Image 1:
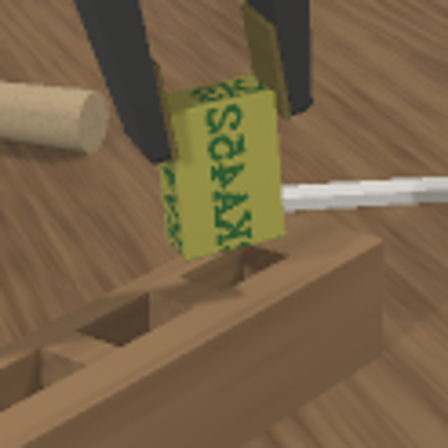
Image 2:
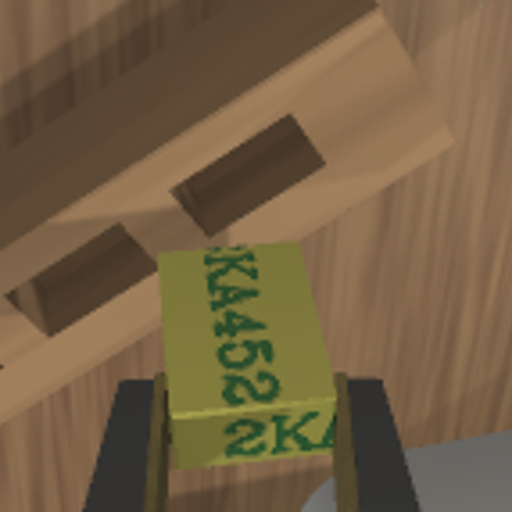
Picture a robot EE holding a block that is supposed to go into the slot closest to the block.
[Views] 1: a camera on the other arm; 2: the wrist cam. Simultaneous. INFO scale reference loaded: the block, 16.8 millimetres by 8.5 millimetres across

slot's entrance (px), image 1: (234, 266)
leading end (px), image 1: (225, 239)
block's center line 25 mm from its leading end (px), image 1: (212, 94)
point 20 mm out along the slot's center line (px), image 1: (232, 153)
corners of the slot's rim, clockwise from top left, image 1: (177, 277), (244, 242), (290, 255), (224, 291)
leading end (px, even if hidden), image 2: (228, 271)
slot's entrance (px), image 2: (248, 177)
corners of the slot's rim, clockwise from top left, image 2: (167, 190), (290, 112), (327, 164), (209, 238)
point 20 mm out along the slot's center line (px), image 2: (286, 278)
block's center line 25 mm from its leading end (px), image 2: (254, 435)
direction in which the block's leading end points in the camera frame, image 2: [-0.13, -0.59, 0.80]
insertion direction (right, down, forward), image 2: [-0.21, -0.54, 0.81]
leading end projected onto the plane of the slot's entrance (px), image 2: (215, 230)
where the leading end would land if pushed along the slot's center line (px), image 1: (226, 287)

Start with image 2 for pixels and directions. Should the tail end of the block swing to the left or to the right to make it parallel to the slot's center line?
right

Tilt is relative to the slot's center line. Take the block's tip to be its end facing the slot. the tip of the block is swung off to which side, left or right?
right

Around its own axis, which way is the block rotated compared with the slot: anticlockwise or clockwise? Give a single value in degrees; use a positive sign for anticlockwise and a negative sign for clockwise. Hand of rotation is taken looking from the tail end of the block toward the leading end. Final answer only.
-30

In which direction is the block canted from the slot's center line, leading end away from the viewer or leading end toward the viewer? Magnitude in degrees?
toward, 1 deg

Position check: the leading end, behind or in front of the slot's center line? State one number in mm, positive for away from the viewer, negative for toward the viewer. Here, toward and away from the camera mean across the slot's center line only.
6.2

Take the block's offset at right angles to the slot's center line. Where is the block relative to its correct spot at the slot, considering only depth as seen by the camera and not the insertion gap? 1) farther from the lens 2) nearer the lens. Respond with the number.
1

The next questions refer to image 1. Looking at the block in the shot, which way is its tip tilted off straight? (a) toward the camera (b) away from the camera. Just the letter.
b
